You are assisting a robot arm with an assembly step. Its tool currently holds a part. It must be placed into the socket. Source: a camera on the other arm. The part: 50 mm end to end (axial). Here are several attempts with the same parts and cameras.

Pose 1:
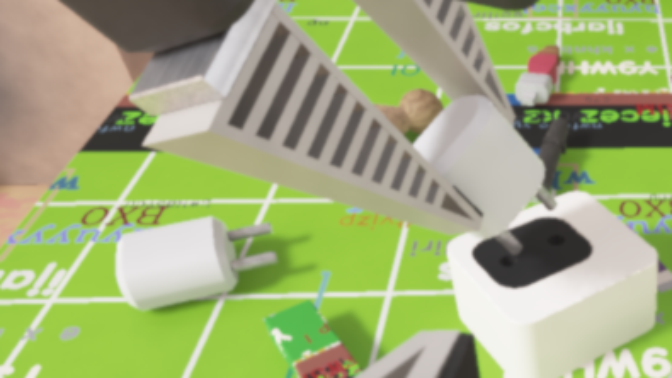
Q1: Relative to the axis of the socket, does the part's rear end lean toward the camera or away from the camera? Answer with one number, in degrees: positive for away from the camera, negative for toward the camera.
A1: -11

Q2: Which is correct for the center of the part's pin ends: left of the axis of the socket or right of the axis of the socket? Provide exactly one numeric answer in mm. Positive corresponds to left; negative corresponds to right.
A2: -1.6

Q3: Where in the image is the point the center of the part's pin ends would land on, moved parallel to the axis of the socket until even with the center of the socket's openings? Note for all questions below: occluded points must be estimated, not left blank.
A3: (536, 242)

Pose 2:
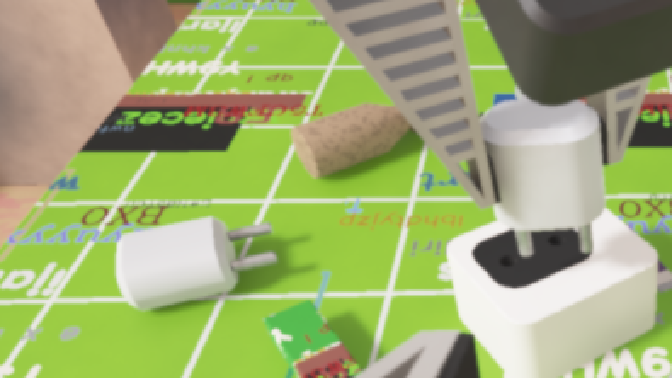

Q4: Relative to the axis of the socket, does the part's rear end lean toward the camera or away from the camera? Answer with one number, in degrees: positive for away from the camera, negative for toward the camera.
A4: -3

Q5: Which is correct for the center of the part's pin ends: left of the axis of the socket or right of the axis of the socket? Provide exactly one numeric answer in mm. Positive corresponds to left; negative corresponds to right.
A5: -7.9

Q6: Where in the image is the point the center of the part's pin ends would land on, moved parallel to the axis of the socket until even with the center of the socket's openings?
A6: (559, 279)

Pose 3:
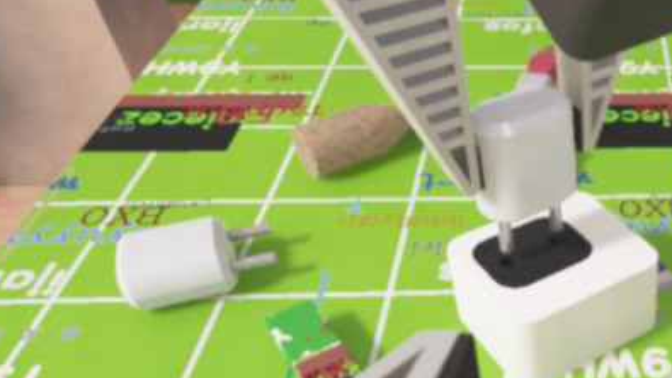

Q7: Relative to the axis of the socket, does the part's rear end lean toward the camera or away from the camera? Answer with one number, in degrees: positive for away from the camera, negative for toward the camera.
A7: 0

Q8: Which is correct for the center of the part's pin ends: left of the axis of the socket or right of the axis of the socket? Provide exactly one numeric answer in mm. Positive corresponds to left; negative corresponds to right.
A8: -0.3

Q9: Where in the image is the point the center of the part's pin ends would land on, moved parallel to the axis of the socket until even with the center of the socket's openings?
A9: (533, 250)

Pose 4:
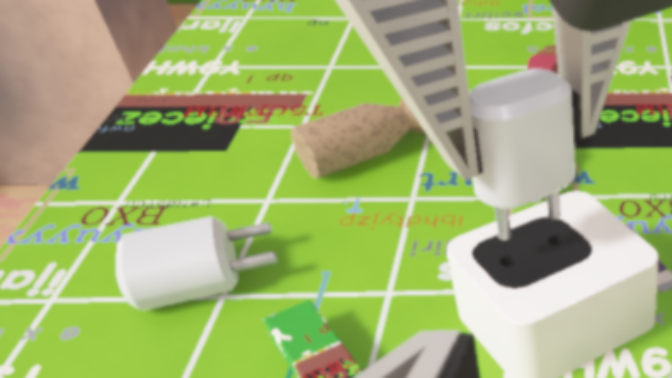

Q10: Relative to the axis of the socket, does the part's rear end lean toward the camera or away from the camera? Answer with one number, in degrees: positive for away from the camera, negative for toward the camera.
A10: 0

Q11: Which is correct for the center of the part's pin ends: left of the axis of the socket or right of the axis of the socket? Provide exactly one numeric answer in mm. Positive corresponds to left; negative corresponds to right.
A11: 0.0

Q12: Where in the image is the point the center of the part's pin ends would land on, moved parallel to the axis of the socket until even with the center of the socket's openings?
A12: (532, 250)

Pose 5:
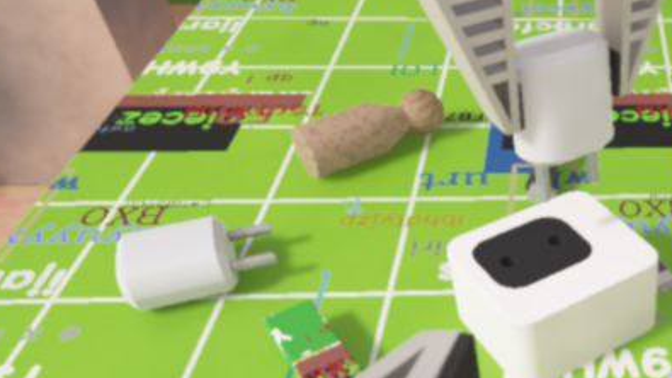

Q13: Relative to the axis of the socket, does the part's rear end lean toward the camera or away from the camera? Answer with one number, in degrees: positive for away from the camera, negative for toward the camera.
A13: 5

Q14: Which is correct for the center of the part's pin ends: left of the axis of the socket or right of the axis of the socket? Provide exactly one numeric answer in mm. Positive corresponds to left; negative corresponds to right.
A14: -14.0

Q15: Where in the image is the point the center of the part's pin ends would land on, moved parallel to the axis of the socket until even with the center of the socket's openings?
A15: (572, 231)
